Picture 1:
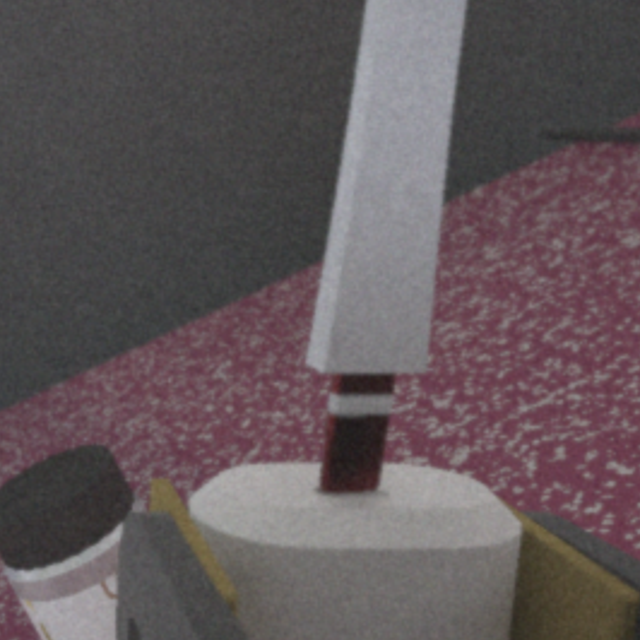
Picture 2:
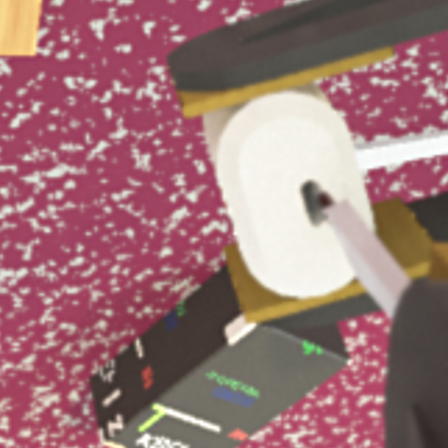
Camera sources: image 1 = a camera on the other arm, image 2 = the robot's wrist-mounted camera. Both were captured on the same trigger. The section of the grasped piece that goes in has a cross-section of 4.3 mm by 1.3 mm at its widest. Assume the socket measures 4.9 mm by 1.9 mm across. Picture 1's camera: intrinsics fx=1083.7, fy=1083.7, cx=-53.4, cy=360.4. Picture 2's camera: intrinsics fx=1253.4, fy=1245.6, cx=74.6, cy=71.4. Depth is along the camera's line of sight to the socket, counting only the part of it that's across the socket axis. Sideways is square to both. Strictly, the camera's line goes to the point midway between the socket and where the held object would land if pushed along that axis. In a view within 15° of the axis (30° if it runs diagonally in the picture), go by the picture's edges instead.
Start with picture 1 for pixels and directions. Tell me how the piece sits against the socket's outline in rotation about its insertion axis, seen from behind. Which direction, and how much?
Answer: Counterclockwise, 9 degrees

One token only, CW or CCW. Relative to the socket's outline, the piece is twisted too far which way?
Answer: CCW

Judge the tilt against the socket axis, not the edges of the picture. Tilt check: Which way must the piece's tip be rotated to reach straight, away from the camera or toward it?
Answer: The tip must be rotated 2° toward the camera.

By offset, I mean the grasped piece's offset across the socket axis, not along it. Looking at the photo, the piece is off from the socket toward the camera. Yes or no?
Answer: Yes

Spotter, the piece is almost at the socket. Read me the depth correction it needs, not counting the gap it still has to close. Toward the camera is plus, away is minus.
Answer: -1.4 mm

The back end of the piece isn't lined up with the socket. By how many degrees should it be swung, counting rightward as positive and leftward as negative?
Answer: -3°
